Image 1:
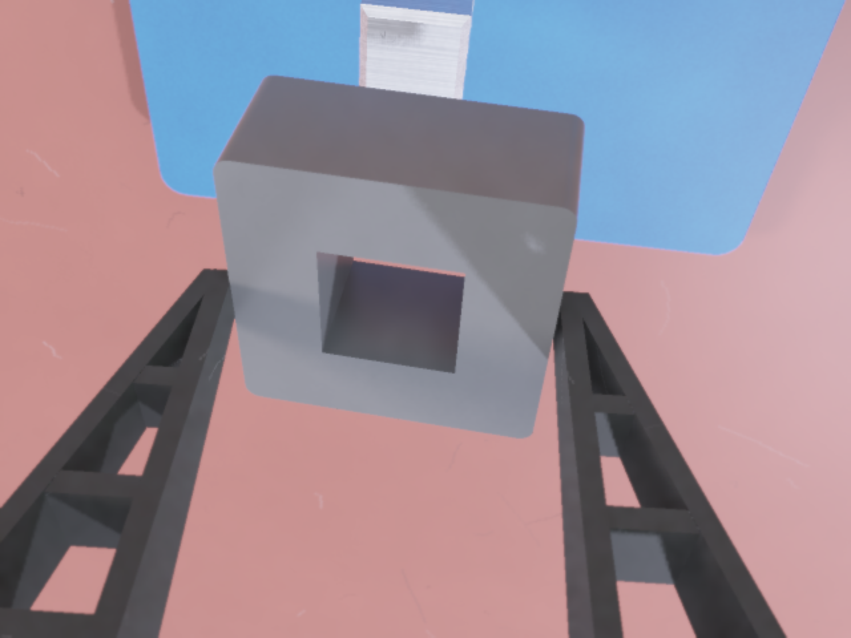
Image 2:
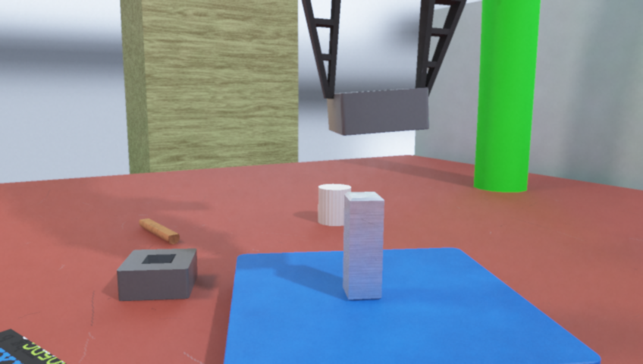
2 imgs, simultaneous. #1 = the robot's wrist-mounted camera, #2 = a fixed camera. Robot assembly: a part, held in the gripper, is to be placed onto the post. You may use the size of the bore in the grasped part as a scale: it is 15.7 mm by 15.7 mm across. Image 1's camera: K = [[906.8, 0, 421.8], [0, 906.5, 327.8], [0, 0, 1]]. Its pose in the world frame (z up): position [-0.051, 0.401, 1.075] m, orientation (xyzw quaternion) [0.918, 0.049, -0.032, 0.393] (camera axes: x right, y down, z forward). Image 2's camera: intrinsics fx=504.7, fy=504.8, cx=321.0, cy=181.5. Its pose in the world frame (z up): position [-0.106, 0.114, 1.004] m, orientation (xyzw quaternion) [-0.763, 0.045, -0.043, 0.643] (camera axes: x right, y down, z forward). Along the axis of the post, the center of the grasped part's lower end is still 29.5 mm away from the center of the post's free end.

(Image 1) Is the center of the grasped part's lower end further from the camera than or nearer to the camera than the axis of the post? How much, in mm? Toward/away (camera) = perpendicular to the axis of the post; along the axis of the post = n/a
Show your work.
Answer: Image 1: leading end at (415, 221), post at (411, 64)
Image 2: leading end at (375, 129), post at (363, 194)
Let g be the gap along the axis, d the offset away from image 1's camera, and s the offset to the right in image 1
s ≈ 4.2 mm
In image 1 it looks 18.0 mm out along the axis: 0.51 g + 0.86 d - 0.03 s = 18.0
In image 2 it looks 28.4 mm out along the axis: 0.98 g - 0.19 d + 0.02 s = 28.4
Solving: g = 29.6 mm, d = 3.5 mm
Answer: further, 3.5 mm
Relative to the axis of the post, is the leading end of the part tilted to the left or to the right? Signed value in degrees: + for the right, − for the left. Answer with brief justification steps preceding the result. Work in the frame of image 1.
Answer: Leading end at (415, 221)
10 mm back along its center line: (400, 276)
If it were straight, that would be at (406, 277)
The difference has a component of 6.3 px to the left
At about 8.71 px/mm, that's 6.3 / 8.71 = 0.7 mm
Its rear end leans asin(0.7 / 10) = 4° that way, so its leading end points to the right
Answer: 4
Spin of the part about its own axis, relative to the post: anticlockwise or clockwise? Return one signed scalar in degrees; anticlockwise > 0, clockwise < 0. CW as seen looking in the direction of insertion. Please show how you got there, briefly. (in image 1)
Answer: Across its leading end, its midline runs from (272, 201) to (562, 242)
Matched to the post, that would run from (272, 198) to (561, 245)
So it's rolled about 1° anticlockwise
Answer: 1
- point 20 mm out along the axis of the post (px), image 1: (394, 145)
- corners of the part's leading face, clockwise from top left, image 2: (328, 130), (403, 124), (430, 129), (342, 135)
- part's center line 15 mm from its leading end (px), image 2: (374, 94)
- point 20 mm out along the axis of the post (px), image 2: (364, 150)
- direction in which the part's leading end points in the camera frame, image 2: [0.06, 0.98, 0.18]
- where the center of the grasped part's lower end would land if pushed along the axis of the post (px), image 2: (374, 196)
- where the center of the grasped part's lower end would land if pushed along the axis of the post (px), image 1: (436, 91)
